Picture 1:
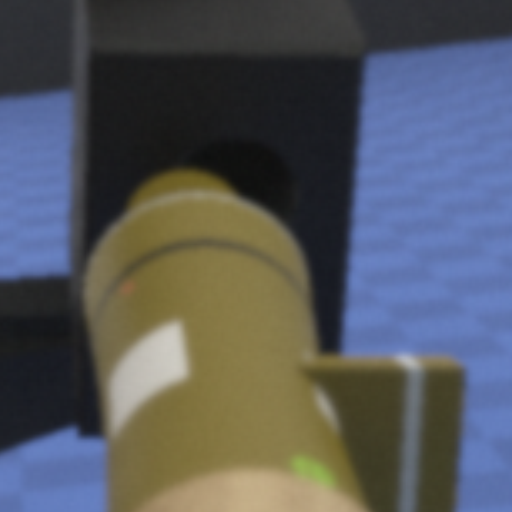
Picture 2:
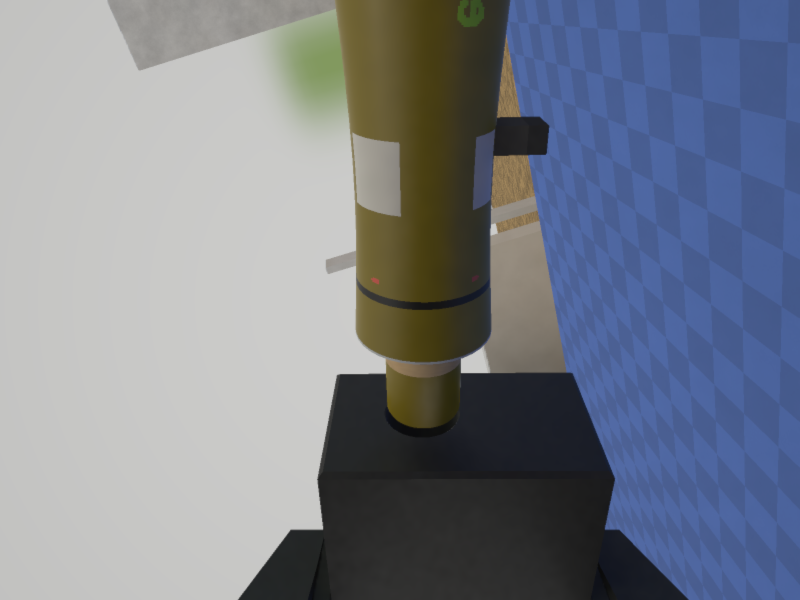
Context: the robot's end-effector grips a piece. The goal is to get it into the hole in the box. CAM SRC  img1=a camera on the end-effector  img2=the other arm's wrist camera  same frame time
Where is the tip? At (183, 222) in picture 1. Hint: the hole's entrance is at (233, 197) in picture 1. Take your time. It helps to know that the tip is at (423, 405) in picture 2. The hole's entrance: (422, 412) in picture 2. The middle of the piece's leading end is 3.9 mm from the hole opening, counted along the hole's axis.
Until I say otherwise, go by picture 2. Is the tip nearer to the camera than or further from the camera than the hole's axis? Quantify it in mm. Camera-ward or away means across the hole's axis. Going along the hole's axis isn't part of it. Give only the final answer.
nearer, 4 mm
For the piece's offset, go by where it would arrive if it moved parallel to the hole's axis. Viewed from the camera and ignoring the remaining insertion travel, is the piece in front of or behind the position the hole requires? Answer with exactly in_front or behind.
in_front
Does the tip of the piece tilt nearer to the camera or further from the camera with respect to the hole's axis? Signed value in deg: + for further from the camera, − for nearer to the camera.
0
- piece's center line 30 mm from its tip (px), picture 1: (225, 473)
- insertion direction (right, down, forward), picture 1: [0.02, -0.34, 0.94]
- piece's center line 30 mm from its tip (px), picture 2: (422, 126)
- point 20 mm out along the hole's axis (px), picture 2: (421, 257)
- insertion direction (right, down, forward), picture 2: [0.02, 0.88, 0.48]
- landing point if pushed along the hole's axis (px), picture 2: (423, 432)
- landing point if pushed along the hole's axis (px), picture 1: (179, 197)
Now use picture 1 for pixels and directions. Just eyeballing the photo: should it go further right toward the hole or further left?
It should go further right.
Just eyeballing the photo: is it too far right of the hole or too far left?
It's too far left.
